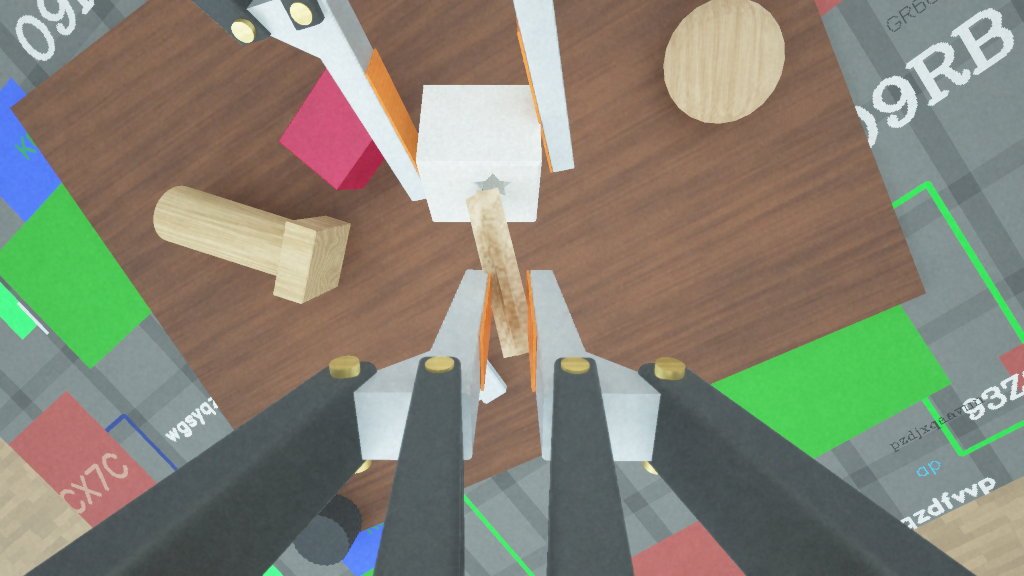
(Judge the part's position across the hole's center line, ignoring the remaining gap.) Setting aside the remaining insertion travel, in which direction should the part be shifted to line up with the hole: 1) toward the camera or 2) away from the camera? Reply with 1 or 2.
1
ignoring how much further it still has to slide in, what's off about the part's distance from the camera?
it's too far
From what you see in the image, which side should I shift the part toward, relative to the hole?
The right
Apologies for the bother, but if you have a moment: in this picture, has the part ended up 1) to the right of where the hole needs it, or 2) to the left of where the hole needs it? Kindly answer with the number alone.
2
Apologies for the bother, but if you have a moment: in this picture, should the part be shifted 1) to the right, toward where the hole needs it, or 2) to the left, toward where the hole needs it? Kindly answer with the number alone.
1
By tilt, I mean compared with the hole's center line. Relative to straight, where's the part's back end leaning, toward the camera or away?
It's leaning away from the camera.
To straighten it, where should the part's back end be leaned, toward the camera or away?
It should be leaned toward the camera.
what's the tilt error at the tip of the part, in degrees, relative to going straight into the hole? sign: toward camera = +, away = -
+18°
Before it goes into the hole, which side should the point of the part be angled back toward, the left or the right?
It should be angled back toward the right.
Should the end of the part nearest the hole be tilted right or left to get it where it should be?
right
